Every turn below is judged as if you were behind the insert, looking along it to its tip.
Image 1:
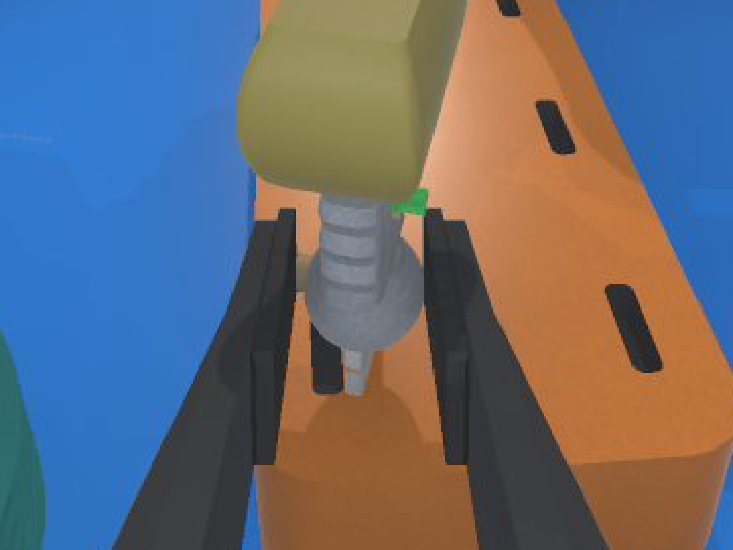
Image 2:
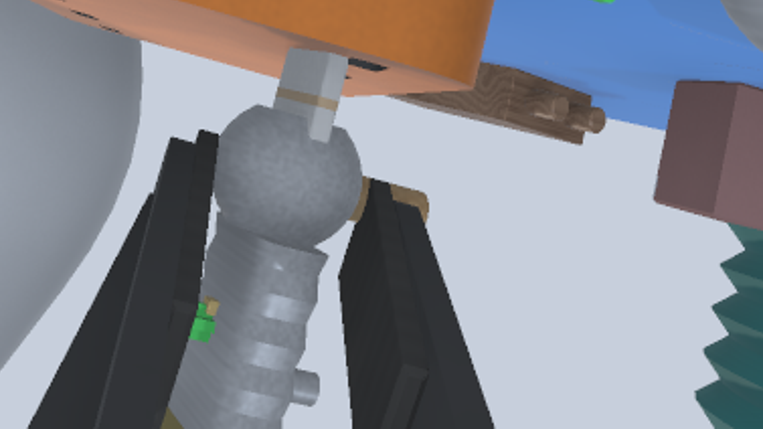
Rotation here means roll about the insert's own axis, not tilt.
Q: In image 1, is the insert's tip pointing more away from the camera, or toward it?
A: Away
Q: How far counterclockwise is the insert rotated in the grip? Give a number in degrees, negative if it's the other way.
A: -13.2
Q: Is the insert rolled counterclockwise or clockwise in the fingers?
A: Clockwise
